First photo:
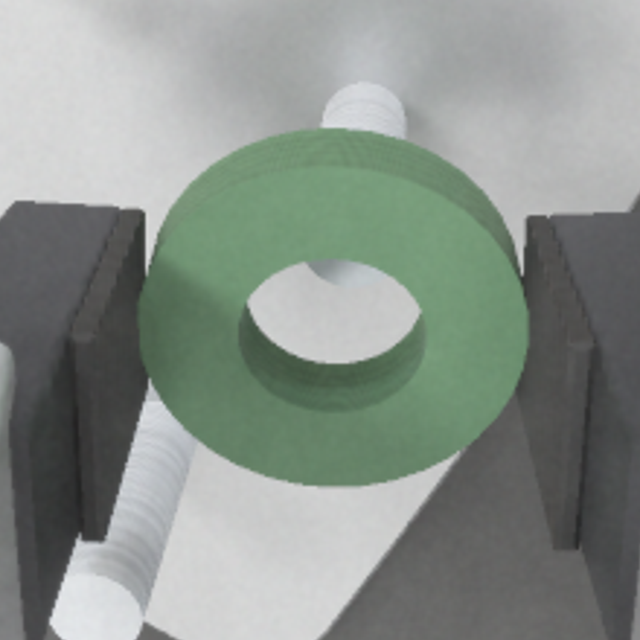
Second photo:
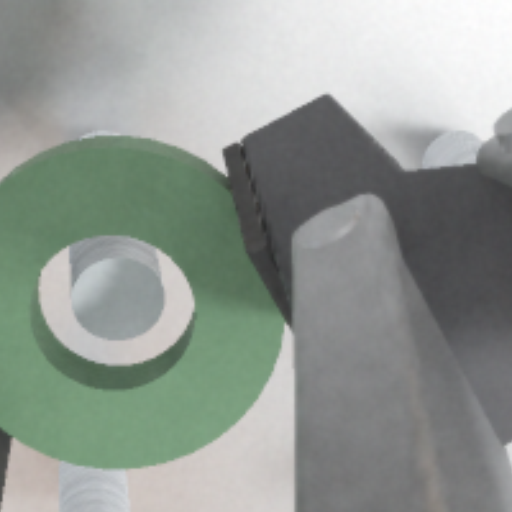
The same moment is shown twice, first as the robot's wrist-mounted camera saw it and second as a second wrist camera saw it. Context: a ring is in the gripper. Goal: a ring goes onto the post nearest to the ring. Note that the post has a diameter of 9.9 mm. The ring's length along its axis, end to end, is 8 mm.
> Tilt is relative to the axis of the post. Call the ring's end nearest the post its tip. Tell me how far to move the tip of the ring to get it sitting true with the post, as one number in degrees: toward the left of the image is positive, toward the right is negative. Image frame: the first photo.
-2°
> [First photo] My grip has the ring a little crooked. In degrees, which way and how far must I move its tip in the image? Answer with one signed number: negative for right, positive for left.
-2°
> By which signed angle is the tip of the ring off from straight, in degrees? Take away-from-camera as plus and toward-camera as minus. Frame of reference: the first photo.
-11°
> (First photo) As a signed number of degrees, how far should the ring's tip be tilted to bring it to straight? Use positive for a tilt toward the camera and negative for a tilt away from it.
-11°
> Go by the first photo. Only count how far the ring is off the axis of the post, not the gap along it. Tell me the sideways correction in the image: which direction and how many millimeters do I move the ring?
Right, 1.0 mm
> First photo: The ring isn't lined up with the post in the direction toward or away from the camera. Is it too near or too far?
Too far
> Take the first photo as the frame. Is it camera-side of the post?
No.
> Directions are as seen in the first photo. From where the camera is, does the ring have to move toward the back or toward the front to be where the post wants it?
front
